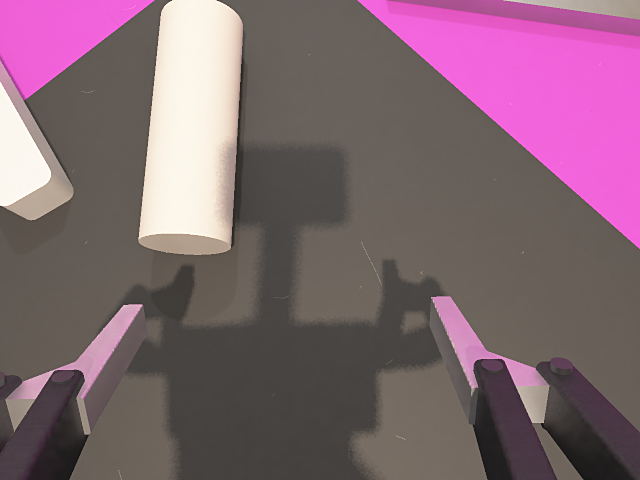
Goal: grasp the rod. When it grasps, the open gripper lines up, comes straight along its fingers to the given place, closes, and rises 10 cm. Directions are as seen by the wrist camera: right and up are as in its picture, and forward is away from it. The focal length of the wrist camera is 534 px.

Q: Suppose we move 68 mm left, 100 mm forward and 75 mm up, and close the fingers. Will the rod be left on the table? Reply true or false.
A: false

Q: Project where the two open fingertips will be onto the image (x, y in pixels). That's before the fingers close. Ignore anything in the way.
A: (70, 131) and (244, 126)

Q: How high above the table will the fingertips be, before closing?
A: 20 mm

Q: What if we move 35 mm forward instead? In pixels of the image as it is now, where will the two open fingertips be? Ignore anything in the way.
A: (177, 304) and (409, 298)

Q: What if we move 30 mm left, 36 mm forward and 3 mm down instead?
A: (94, 311) and (326, 305)

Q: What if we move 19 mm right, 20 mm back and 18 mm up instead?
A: (194, 260) and (522, 251)

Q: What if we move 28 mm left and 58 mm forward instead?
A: (124, 297) and (331, 292)

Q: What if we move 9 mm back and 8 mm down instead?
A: (134, 352) and (437, 344)

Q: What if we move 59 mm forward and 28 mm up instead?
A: (193, 227) and (399, 221)

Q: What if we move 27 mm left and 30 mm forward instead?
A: (96, 306) and (335, 300)
